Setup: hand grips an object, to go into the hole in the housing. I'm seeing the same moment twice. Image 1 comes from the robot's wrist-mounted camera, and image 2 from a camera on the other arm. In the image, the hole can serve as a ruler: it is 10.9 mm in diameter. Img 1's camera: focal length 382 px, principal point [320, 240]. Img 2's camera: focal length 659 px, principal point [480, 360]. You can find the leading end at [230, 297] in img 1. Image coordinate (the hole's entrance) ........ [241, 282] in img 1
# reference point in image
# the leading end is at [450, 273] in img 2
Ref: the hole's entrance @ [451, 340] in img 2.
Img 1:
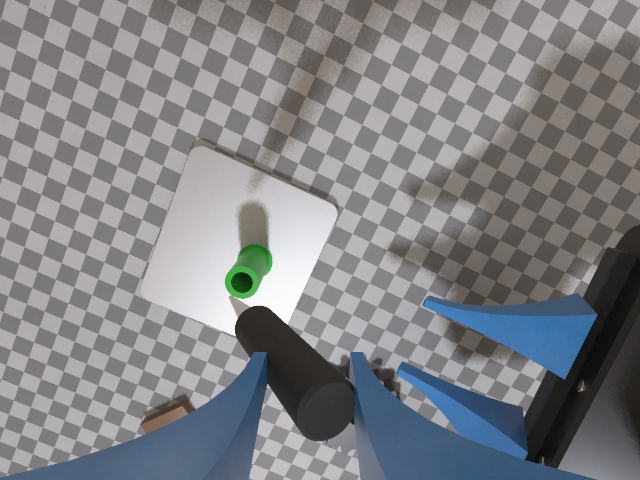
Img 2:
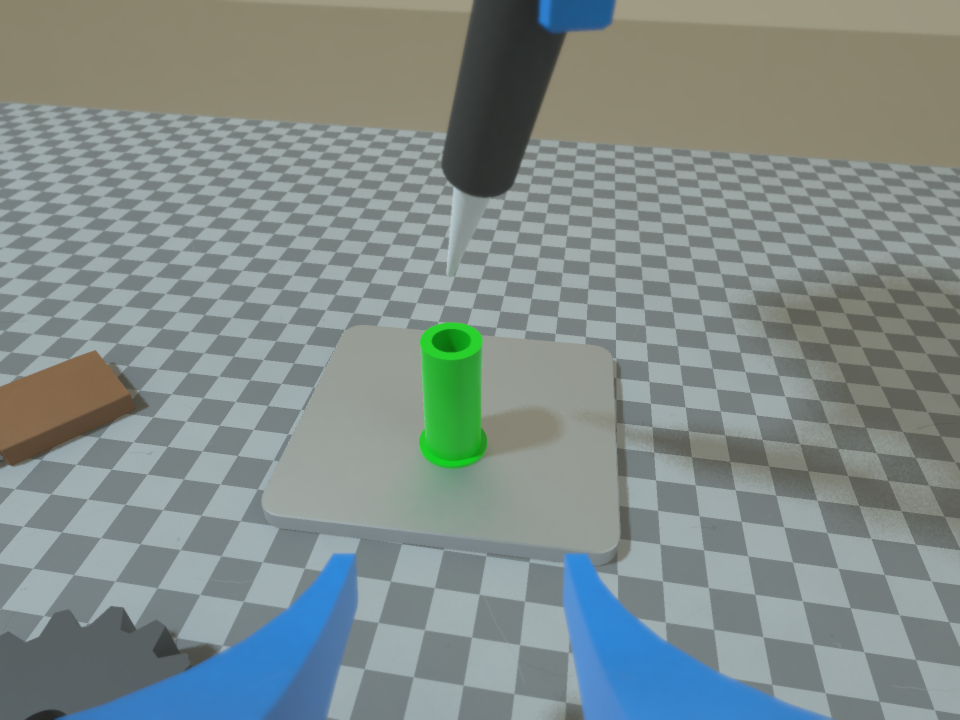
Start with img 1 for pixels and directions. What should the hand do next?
Tilt the object's rear end 26° to the left and 3° toward the bottom of the picture, pivoting on its leading end. Move the object 1 mm to the right. Then push it straight in.
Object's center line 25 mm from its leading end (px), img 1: [245, 314]
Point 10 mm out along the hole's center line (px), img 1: [237, 289]
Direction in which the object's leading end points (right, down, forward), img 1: [-0.44, -0.14, 0.89]
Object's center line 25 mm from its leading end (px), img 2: [467, 211]
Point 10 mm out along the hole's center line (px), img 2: [450, 310]
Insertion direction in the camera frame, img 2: [-0.01, 0.78, 0.62]
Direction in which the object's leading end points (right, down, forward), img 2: [-0.19, 0.44, 0.87]
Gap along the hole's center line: 21 mm
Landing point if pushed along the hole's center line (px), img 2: [451, 338]
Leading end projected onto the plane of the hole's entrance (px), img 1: [240, 282]
